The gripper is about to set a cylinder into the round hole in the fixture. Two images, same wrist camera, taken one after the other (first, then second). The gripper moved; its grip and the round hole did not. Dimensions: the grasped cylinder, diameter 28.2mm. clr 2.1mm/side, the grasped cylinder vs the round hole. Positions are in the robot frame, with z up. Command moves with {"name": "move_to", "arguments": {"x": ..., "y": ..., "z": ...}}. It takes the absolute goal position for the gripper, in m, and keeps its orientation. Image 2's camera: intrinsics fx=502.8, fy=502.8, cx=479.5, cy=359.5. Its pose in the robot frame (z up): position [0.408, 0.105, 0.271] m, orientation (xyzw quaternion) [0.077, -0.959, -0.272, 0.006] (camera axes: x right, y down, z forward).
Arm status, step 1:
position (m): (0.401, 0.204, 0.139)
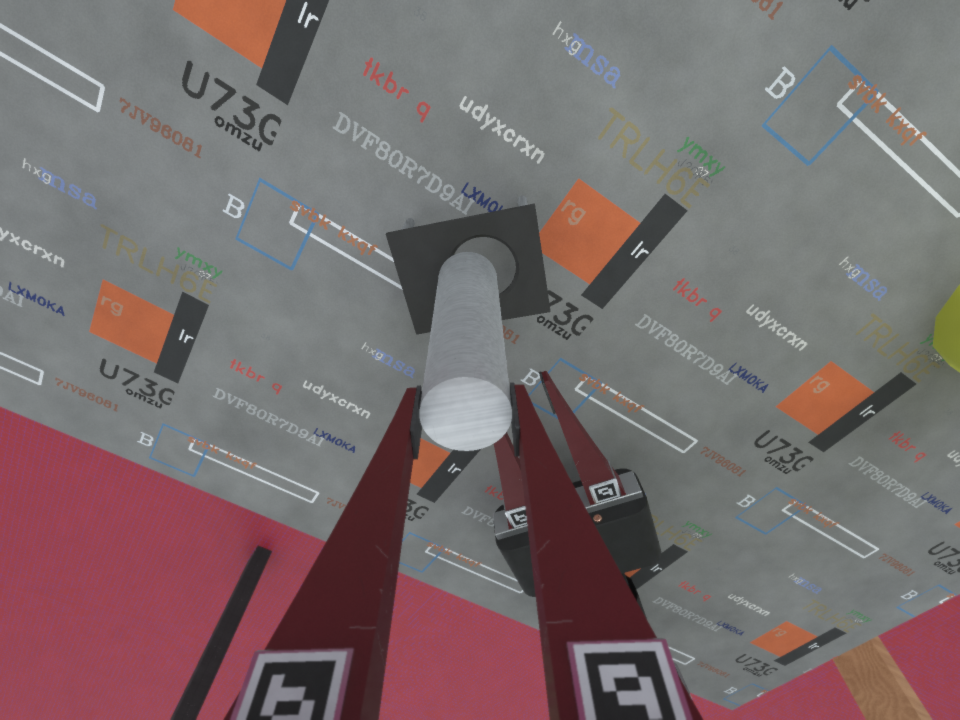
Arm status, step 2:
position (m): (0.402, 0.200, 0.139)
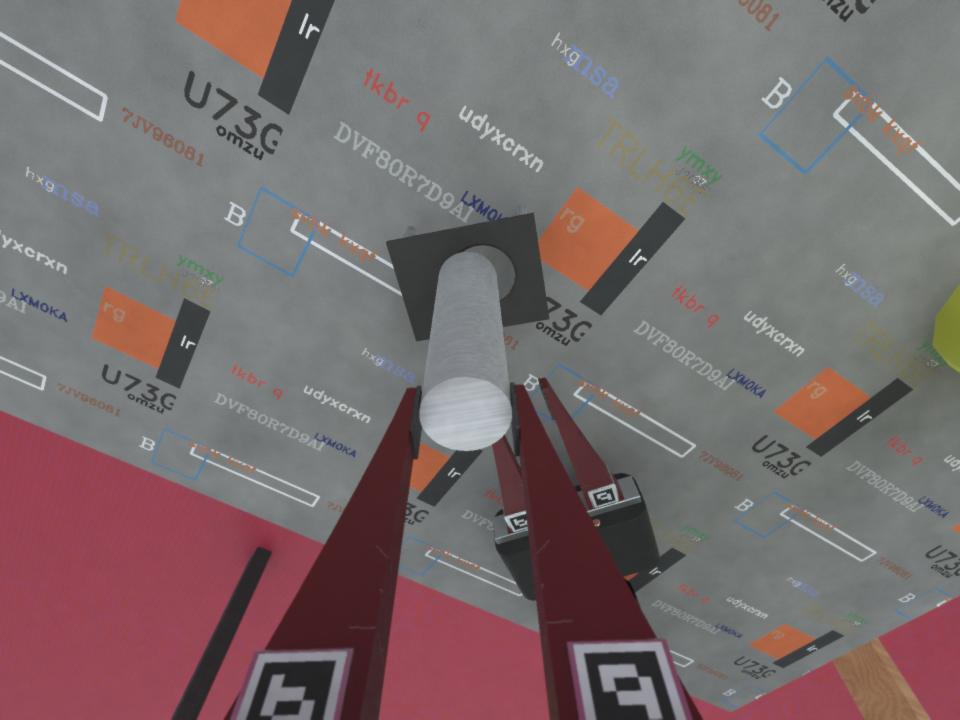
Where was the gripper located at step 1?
(0.401, 0.204, 0.139)
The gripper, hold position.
{"name": "move_to", "arguments": {"x": 0.402, "y": 0.200, "z": 0.139}}
